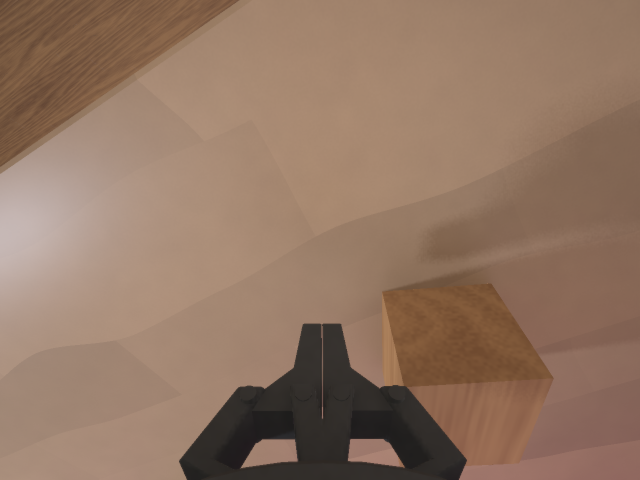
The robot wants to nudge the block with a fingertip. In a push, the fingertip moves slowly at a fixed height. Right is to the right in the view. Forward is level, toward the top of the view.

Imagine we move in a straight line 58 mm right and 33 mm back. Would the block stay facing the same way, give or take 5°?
No.
